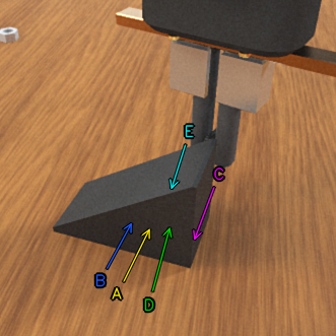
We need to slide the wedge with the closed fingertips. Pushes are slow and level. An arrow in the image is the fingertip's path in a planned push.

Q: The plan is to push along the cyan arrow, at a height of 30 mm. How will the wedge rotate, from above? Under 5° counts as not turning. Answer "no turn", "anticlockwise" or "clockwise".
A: clockwise
